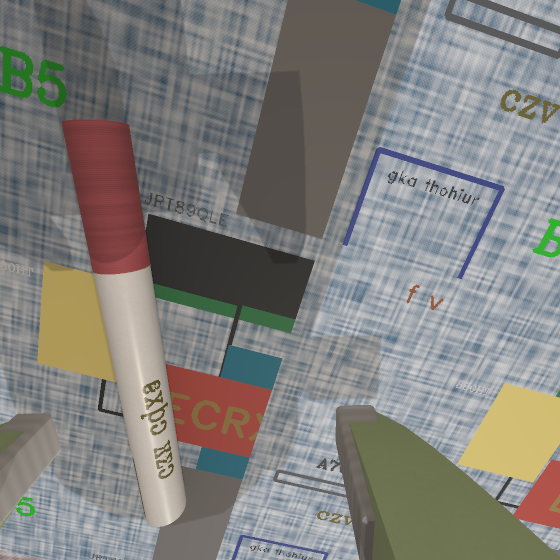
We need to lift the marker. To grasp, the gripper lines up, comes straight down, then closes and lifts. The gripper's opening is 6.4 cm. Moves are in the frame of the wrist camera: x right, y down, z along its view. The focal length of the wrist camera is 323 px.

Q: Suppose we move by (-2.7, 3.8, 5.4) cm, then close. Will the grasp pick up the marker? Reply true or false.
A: true

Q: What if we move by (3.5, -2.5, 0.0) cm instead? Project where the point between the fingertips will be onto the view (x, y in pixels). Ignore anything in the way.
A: (349, 320)

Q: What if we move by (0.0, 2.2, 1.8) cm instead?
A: (212, 475)
